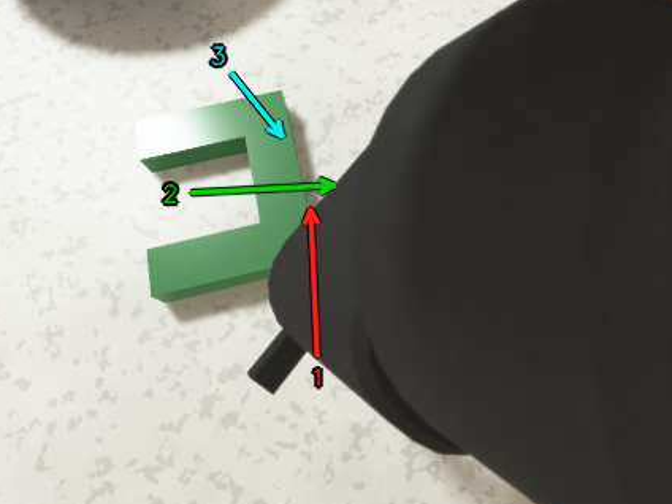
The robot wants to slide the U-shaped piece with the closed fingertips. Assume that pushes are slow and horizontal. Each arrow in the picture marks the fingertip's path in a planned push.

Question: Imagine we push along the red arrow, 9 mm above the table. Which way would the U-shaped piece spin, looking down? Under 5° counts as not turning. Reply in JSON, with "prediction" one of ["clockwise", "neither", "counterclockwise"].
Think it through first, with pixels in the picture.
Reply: The push goes from (317, 355) to (310, 210).
In the picture, it goes mostly up.
The center of mass is at (238, 188).
The push's line passes right of the center of mass.
Pushing up, right of the center of mass, turns it counterclockwise.
Answer: {"prediction": "counterclockwise"}
